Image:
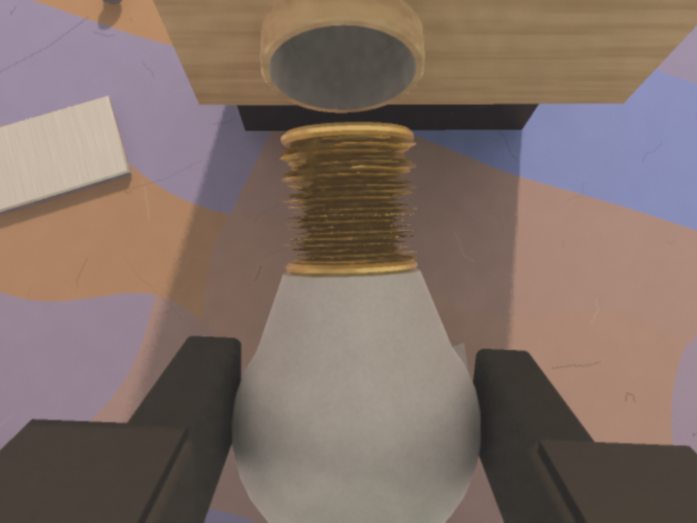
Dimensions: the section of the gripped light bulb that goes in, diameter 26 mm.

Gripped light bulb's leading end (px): (347, 133)
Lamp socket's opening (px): (342, 72)
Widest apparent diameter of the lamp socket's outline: 147 px
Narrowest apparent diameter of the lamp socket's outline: 84 px
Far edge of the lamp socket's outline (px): (343, 109)
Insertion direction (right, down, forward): [-0.02, -0.97, 0.25]
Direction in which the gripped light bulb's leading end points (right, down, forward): [-0.03, -1.00, -0.06]
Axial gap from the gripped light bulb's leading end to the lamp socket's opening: 10 mm
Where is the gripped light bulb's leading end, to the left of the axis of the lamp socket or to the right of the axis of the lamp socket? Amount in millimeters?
1 mm right
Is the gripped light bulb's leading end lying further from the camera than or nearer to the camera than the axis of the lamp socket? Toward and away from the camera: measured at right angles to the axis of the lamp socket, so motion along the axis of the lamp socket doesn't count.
Further
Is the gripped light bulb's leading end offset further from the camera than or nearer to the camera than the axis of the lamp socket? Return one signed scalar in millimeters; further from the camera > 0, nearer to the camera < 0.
5
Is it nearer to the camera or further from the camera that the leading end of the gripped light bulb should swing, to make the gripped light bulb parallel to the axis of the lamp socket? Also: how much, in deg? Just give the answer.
18° further
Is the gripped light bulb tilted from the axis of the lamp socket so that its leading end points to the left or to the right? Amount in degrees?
1° left
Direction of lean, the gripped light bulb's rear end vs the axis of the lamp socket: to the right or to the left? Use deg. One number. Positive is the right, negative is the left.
1
